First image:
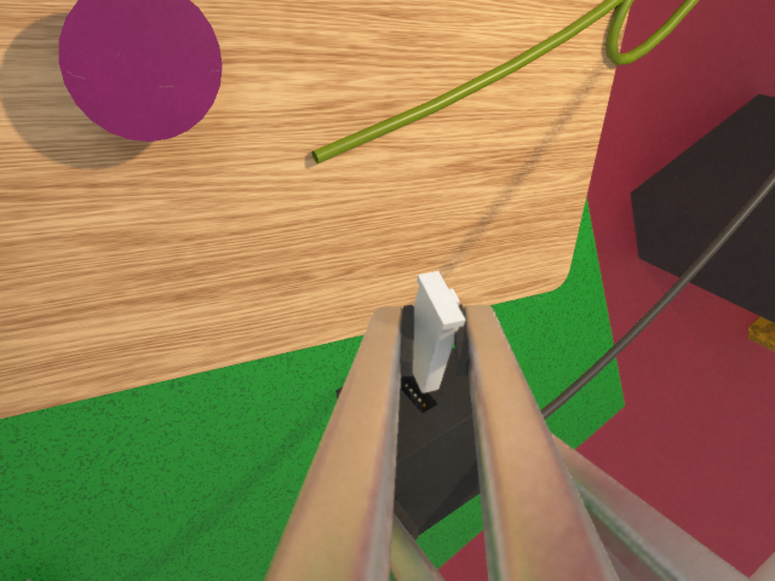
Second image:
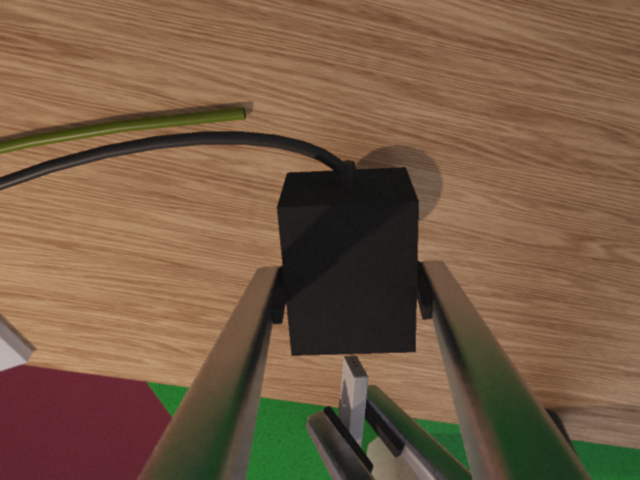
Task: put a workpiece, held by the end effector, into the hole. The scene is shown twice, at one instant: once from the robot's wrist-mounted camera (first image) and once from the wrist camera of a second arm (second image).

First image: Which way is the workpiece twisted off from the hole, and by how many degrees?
Clockwise, 13°
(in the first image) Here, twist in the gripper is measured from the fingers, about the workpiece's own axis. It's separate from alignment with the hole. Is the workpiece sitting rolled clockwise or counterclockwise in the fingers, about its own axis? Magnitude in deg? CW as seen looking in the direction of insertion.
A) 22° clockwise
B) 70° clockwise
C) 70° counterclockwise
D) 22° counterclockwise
D
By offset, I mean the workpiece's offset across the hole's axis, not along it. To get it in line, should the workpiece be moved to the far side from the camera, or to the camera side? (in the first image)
To the far side from the camera, 3 mm.
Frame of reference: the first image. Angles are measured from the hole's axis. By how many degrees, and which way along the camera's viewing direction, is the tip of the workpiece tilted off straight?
4° away from the camera
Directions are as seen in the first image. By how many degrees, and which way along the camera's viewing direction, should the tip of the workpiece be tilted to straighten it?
4° toward the camera
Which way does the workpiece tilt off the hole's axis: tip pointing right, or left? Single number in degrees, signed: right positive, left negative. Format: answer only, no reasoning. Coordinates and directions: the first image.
-11
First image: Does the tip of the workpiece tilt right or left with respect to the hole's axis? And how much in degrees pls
11° left
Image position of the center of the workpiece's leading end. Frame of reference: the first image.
(420, 370)
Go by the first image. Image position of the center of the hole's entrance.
(415, 391)
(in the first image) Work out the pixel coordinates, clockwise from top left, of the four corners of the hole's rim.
(392, 379), (408, 370), (438, 403), (422, 413)
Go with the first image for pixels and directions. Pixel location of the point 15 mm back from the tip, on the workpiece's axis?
(431, 332)
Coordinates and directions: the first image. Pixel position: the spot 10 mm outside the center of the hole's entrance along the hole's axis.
(413, 367)
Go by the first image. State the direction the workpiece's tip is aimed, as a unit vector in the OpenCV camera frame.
[-0.13, 0.67, 0.73]
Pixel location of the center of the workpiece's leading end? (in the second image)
(355, 365)
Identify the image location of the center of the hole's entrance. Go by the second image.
(352, 324)
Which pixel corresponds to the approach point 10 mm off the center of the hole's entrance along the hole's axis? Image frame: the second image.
(354, 351)
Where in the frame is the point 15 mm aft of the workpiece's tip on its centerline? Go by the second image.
(351, 408)
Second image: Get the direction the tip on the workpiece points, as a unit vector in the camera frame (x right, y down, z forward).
[0.07, -0.96, -0.27]
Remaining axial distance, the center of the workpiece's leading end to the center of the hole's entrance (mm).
13 mm
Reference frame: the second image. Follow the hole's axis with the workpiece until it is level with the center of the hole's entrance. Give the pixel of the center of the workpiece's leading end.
(354, 331)
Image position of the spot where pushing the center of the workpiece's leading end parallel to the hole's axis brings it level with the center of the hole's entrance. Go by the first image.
(421, 401)
